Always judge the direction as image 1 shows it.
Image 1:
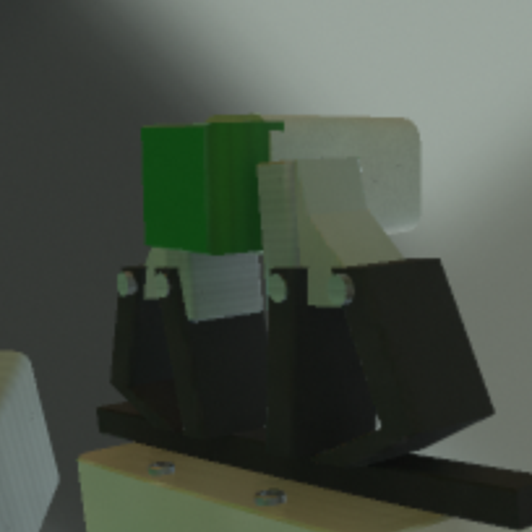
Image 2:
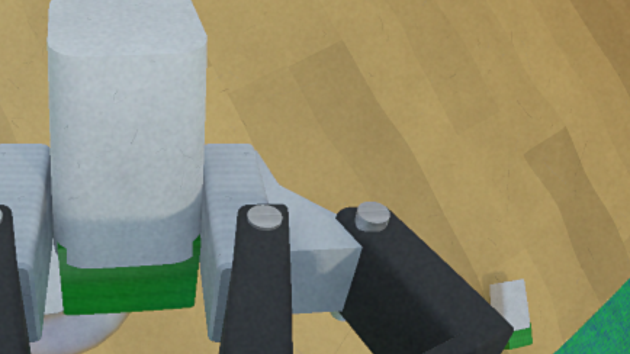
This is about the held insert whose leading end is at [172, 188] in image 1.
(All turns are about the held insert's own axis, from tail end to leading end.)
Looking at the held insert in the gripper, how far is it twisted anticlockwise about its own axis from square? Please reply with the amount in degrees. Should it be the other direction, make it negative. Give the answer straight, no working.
-5
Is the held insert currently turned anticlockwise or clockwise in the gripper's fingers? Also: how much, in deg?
Clockwise, 5 degrees
